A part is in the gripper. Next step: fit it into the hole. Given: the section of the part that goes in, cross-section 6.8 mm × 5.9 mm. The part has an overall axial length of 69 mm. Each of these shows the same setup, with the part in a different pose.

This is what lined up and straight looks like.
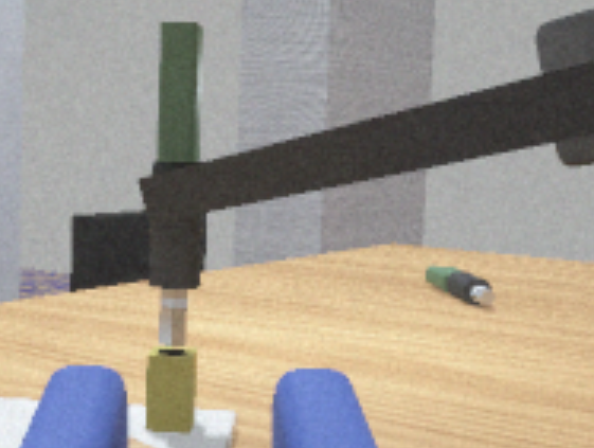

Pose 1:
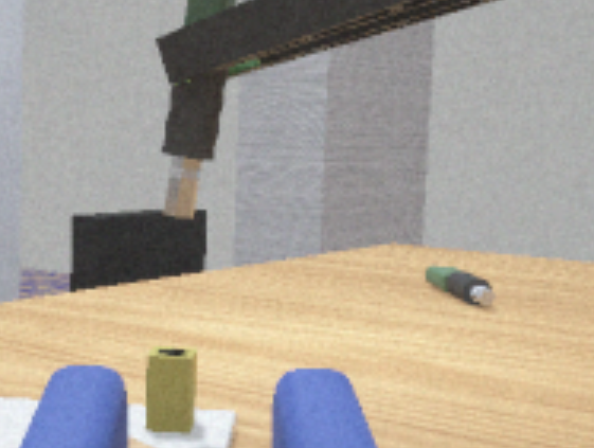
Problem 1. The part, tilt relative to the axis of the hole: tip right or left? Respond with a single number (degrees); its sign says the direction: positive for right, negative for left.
-7.2

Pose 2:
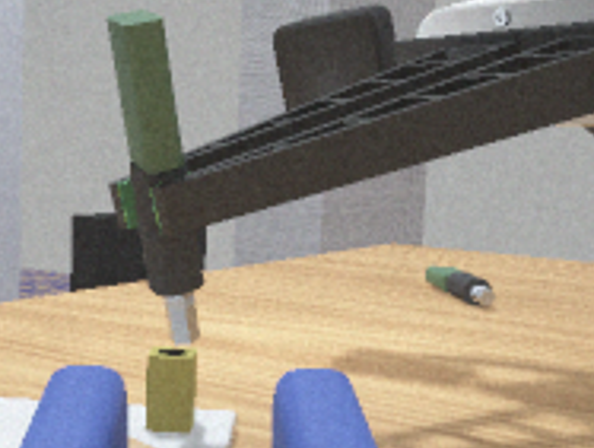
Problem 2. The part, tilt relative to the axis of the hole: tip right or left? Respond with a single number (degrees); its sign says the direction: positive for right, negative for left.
9.7

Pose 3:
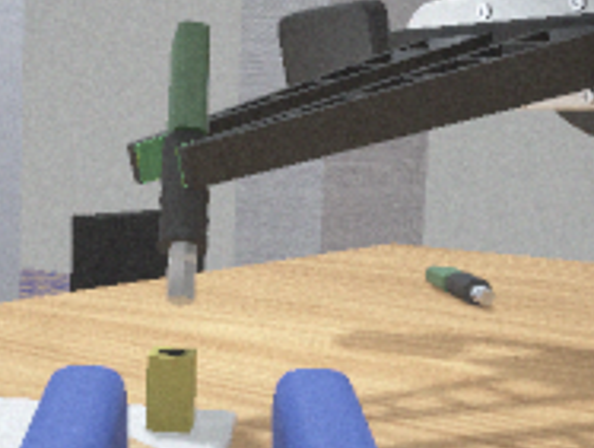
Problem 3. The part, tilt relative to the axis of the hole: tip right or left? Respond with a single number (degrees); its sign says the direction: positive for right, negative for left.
-0.5
